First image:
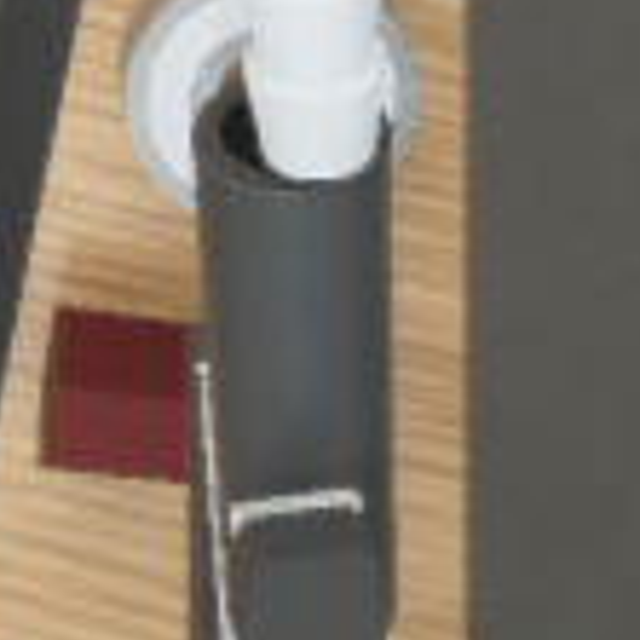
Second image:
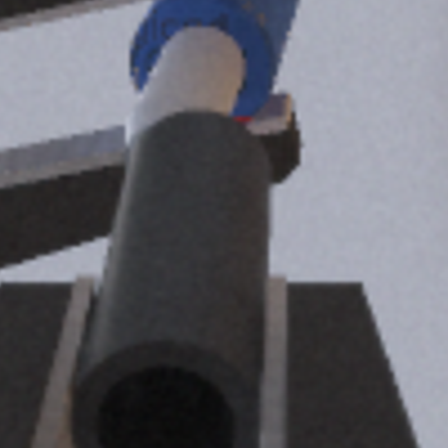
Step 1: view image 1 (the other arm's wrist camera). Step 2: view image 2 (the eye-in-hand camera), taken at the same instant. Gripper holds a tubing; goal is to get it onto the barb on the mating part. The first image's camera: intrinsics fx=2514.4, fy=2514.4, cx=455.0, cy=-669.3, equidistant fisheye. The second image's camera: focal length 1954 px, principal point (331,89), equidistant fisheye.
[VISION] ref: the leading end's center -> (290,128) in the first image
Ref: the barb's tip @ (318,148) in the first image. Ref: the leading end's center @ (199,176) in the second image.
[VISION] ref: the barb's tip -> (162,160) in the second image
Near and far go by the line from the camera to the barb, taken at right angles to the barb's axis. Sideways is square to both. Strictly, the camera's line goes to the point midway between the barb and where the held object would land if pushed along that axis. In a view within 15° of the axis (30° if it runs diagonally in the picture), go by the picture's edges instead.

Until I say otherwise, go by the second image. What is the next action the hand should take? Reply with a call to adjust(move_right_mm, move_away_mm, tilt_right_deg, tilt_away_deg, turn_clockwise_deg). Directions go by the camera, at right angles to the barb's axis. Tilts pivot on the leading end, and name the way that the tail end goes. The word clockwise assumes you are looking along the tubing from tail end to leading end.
adjust(-3.5, 0.1, -4, 2, 0)
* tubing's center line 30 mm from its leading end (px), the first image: (304,458)
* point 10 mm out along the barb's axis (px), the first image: (324,276)
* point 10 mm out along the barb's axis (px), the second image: (144,202)
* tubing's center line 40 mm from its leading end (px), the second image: (171,386)
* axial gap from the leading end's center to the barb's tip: 1 mm
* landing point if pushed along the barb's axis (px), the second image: (200,174)
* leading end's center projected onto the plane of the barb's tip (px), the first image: (290,120)
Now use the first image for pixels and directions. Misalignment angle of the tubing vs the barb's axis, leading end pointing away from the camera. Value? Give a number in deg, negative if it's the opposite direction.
-4.6
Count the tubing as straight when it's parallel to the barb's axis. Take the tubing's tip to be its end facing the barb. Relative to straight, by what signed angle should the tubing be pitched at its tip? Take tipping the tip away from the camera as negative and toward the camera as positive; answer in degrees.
-4.6°
